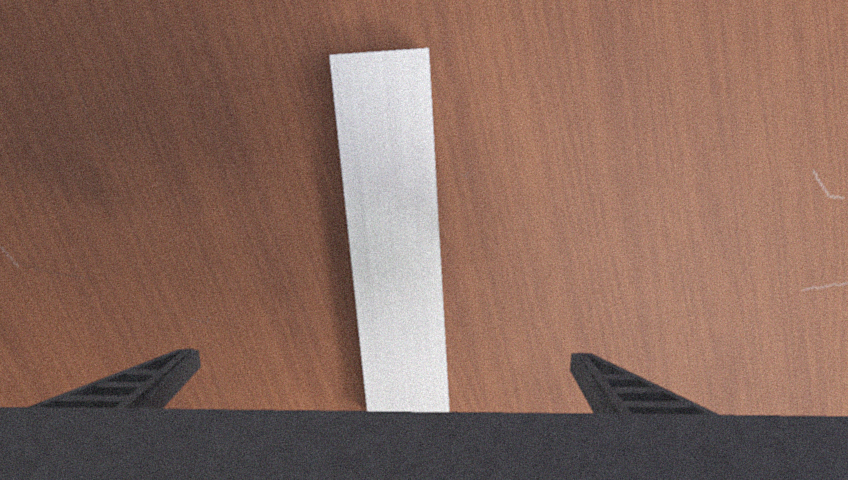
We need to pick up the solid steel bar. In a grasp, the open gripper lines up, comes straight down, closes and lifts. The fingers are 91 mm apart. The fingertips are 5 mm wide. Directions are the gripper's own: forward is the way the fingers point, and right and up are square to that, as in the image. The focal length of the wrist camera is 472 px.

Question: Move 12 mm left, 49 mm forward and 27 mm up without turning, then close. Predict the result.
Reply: It's held firmly, and lifts cleanly.
